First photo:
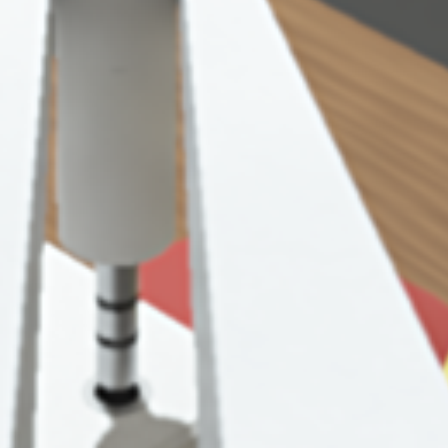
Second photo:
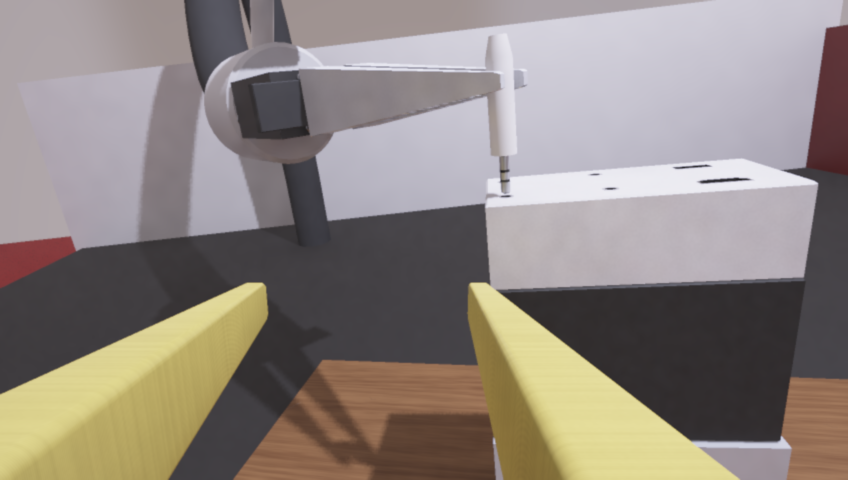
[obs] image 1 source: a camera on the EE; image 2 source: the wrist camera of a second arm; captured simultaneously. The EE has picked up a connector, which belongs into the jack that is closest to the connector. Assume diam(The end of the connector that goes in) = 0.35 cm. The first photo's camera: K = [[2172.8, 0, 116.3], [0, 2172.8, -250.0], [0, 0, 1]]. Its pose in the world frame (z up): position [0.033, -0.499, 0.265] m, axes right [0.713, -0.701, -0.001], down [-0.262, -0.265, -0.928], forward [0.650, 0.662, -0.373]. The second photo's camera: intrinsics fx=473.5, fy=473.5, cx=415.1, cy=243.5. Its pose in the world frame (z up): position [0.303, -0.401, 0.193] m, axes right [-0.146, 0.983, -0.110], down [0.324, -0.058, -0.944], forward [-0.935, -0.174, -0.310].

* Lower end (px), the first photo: [116, 379]
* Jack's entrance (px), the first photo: [117, 392]
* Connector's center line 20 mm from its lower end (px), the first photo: [116, 164]
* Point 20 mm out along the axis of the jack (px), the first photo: [116, 179]
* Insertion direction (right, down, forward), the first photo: [0.00, 0.93, 0.37]
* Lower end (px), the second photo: [505, 193]
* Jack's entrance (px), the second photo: [506, 196]
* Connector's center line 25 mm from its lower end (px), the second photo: [502, 122]
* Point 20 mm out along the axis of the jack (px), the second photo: [503, 140]
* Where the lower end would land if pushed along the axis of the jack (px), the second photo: [506, 196]
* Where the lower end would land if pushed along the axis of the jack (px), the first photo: [116, 392]
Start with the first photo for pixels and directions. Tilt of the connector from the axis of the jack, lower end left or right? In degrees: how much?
0°
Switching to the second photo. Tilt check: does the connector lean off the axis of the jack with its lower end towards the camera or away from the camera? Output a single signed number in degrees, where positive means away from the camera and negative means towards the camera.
0
